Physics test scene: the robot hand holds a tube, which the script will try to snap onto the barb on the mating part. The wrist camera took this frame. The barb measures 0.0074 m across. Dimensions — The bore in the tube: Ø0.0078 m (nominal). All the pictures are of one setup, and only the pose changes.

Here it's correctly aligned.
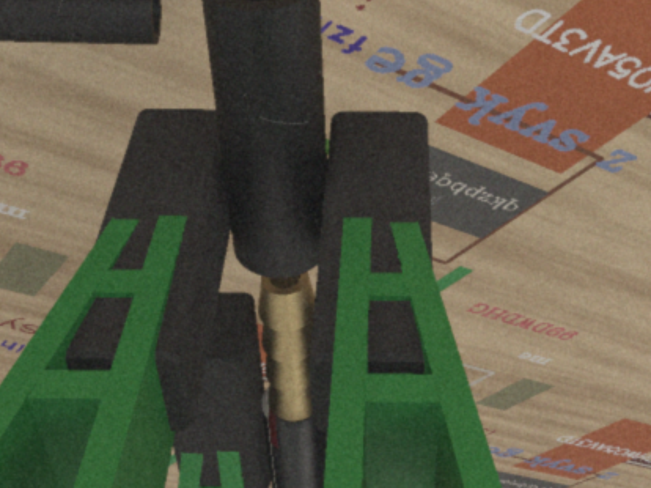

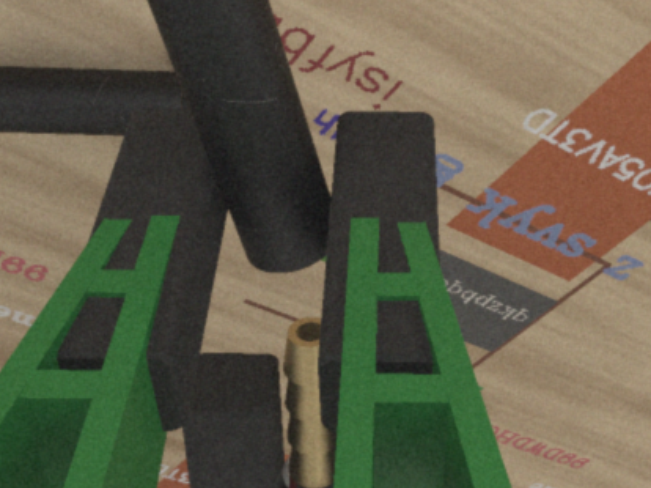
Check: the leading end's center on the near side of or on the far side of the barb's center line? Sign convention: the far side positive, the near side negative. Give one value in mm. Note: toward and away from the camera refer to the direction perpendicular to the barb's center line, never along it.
-1.4

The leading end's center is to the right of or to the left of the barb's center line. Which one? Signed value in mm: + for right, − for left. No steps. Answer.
-1.5

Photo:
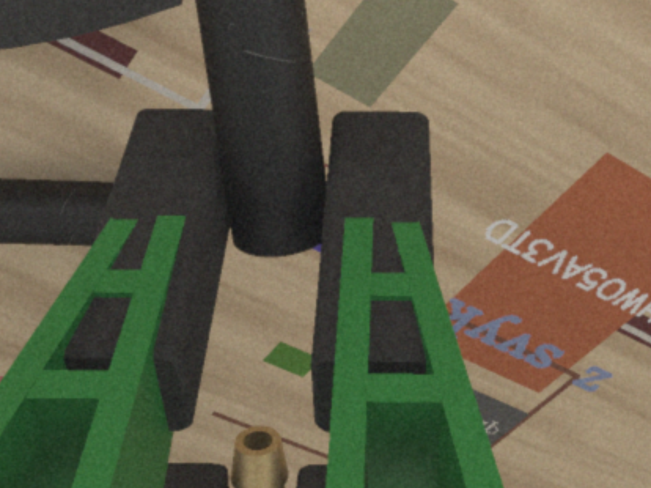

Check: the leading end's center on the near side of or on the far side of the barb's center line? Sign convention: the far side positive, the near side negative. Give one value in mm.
-0.8

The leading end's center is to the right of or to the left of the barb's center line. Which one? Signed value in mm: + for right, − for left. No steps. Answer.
4.0

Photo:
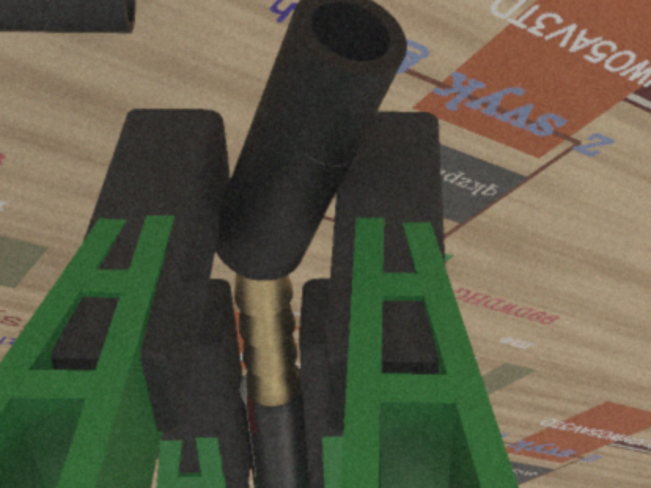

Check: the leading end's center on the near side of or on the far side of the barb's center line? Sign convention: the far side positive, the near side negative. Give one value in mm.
0.0

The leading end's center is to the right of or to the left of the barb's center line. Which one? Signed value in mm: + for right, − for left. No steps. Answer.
0.0

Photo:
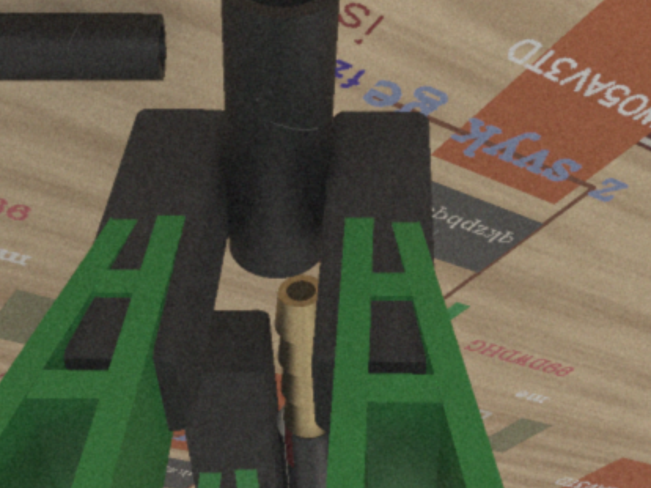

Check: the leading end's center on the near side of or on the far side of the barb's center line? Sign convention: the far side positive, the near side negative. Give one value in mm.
-1.4

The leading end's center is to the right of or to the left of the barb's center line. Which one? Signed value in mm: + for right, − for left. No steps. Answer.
-2.4

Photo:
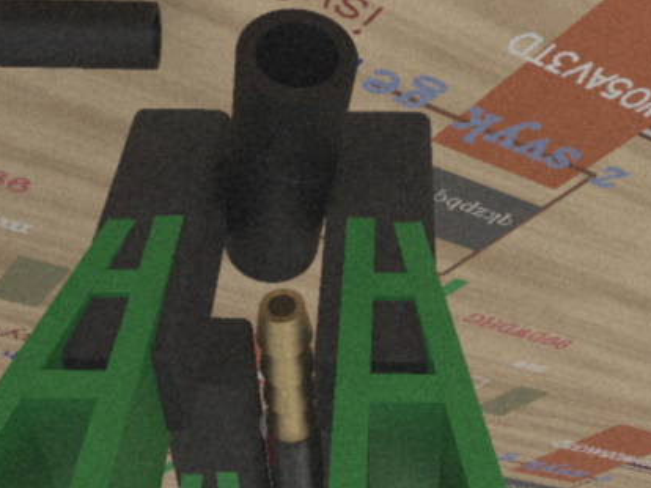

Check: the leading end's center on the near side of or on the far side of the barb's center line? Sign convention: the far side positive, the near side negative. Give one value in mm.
2.2

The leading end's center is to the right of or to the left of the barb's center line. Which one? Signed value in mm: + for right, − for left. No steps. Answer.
-0.5

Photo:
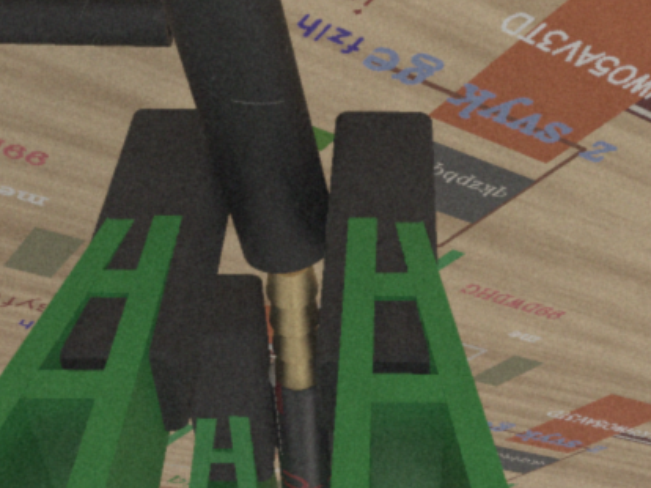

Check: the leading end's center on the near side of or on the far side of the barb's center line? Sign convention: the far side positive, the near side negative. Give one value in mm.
-12.2

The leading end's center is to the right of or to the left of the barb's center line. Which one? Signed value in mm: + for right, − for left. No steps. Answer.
0.3

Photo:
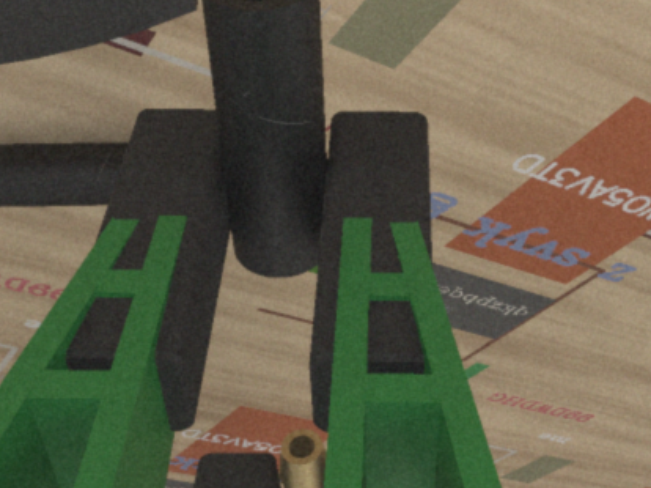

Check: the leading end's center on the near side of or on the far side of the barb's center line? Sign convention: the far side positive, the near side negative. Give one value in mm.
2.7

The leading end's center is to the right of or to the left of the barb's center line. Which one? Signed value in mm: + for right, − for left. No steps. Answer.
1.2
